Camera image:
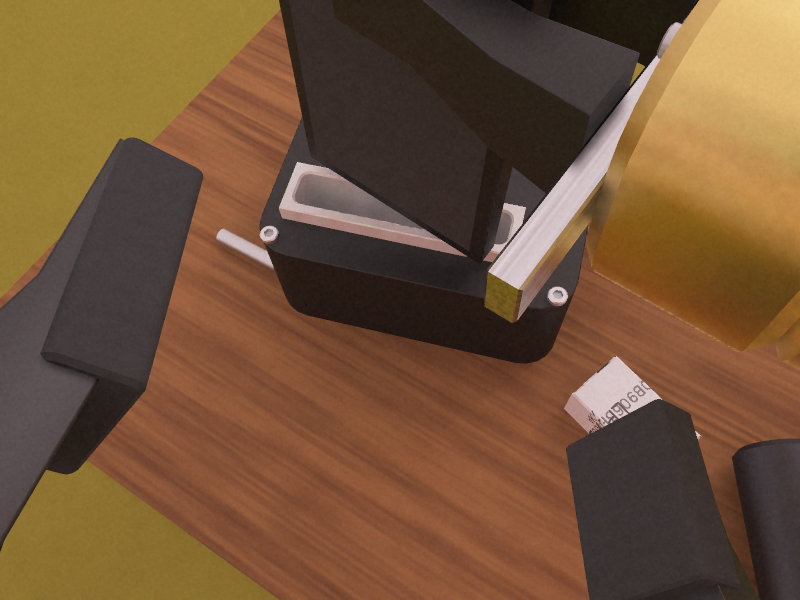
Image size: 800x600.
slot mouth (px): (401, 207)
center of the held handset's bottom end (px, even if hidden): (399, 200)
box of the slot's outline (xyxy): [291, 171, 513, 245]
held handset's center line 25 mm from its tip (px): (398, 153)
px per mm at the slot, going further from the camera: 2.6
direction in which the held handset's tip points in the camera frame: [0.00, 0.40, 0.92]
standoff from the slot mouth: 0.28 cm
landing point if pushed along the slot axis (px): (399, 206)

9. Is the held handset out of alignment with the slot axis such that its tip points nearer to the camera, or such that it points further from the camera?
further

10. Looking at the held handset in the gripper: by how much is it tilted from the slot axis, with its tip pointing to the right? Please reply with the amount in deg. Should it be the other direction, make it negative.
-2

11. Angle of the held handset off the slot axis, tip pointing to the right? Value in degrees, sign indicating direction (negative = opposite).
-2

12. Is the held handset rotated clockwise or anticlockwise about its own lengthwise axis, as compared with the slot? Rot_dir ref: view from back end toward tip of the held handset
clockwise

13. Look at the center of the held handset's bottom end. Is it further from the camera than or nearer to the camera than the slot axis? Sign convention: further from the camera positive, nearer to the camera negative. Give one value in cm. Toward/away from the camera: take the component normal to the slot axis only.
0.04
